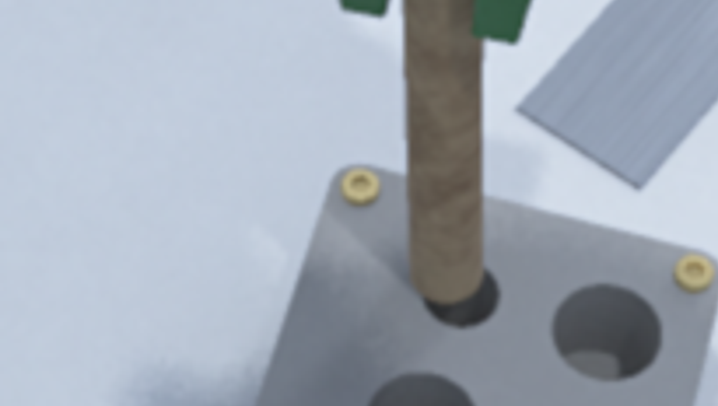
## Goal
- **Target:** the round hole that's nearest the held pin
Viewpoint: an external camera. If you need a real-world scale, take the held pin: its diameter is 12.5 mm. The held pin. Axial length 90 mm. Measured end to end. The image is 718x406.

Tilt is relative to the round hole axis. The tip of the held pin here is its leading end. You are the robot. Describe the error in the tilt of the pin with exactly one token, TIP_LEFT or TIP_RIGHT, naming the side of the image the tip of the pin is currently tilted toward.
TIP_RIGHT
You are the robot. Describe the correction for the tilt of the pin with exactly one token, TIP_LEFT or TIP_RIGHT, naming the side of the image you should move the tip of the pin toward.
TIP_LEFT
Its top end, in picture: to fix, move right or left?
right
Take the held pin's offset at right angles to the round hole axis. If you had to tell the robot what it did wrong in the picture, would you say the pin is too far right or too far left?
I'd say it's too far left.
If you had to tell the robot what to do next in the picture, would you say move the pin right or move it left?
I'd say move it right.
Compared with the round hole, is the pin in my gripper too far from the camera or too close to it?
It's too far from the camera.
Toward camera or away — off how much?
2.9 mm away from the camera.
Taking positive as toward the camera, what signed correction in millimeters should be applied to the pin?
+2.9 mm
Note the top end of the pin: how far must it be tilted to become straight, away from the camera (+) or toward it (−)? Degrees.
-4°
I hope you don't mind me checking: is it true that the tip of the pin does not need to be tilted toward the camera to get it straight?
Yes
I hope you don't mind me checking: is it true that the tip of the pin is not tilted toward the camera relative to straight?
No
